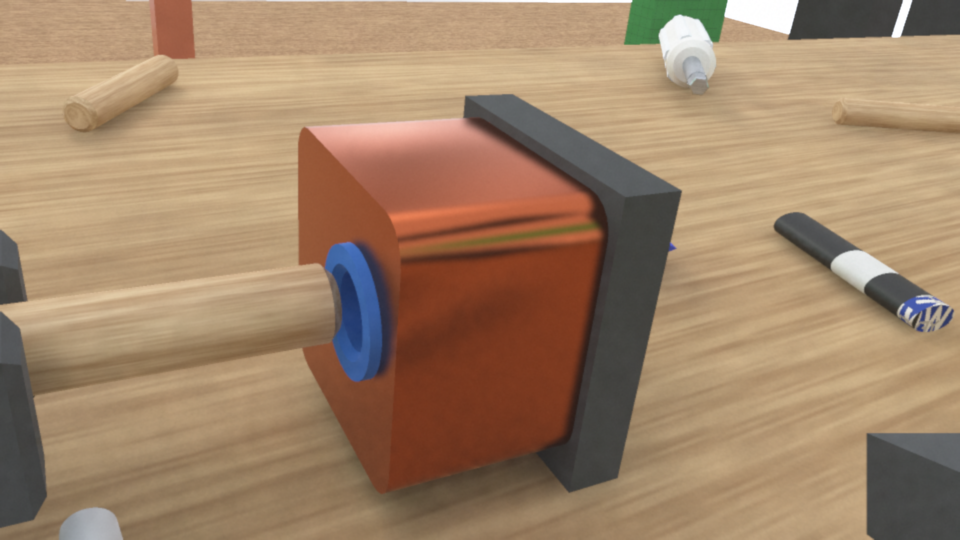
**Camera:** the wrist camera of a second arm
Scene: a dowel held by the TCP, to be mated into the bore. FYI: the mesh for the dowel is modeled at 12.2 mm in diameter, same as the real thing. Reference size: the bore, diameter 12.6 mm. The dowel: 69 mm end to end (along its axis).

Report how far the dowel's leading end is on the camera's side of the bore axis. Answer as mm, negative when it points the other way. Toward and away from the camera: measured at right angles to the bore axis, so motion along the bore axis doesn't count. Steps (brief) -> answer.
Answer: Tip at (332, 301), bore at (345, 312)
Gap along the axis ≈ 1.5 mm
Pushed straight in, it lands at (341, 300)
Its miss has a component of 1.7 px away from the camera
Scale that way ≈ 1.9 px/mm
Offset = 1.7 / 1.9 = 0.9 mm
Final answer: -0.9
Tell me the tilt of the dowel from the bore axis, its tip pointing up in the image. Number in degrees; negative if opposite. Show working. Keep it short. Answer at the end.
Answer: Tip at (332, 301)
30 mm back along its center line: (119, 334)
If it were straight, that would be at (119, 334)
The difference has a component of 0.0 px down in the image
At about 7.36 px/mm, that's 0.0 / 7.36 = 0.0 mm
Its back end leans asin(0.0 / 30) = 0° that way
Final answer: 0
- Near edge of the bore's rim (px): (357, 311)
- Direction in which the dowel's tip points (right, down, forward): [0.89, -0.13, 0.45]
